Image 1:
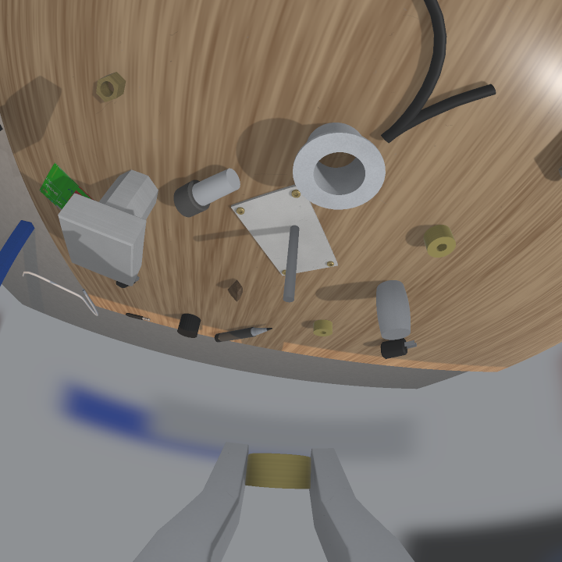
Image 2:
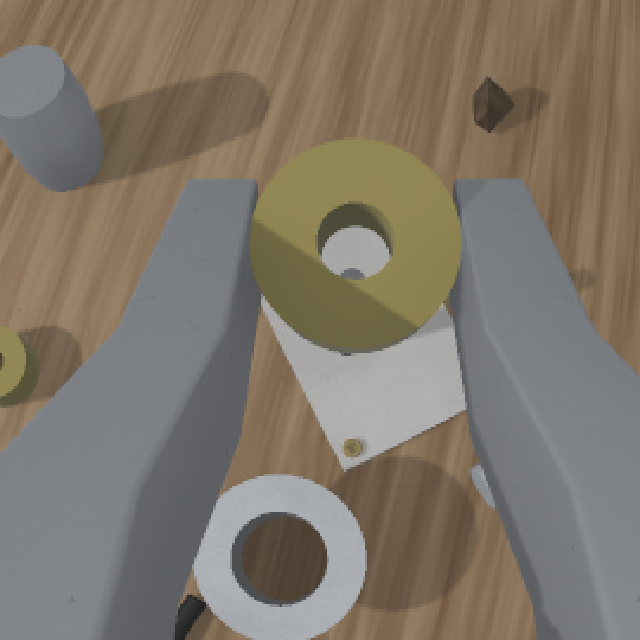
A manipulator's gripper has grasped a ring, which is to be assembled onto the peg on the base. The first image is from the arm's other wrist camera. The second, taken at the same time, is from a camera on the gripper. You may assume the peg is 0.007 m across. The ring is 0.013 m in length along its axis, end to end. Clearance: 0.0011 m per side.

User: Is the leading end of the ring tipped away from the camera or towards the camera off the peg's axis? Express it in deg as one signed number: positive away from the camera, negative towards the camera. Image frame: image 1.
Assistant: 11
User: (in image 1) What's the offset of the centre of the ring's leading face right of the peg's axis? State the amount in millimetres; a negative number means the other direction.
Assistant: 3
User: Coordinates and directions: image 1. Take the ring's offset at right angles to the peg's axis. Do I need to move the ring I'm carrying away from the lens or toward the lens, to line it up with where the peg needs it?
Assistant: I need to move it away from the lens.
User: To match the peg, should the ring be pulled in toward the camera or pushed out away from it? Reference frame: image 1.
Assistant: Pushed out
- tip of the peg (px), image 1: [288, 299]
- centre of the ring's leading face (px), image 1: [279, 457]
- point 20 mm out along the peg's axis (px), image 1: [285, 328]
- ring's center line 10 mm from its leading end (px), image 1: [278, 480]
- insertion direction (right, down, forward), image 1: [0.09, -0.83, 0.55]
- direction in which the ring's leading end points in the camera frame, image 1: [0.05, -0.71, 0.70]
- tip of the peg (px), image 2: [352, 280]
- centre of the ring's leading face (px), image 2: [355, 259]
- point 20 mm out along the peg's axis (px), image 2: [354, 251]
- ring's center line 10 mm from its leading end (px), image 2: [355, 245]
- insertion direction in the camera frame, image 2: [-0.03, 0.42, 0.91]
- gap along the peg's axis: 91 mm
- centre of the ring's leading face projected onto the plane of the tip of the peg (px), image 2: [344, 395]
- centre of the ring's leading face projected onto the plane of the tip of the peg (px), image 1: [295, 272]
